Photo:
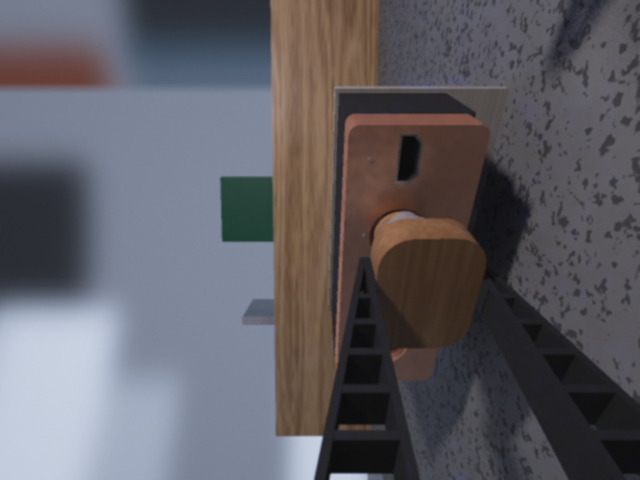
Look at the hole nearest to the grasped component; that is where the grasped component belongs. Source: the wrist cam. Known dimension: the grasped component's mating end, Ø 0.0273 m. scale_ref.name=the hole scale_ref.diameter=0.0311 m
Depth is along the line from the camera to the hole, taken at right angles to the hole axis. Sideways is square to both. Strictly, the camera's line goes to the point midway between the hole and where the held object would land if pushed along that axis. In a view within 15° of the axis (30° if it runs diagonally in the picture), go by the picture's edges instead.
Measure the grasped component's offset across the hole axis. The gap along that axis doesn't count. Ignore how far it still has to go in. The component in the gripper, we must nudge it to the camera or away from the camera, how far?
Away from the camera, 3.1 mm.
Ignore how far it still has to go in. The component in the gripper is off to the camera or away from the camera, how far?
To the camera, 3.1 mm.
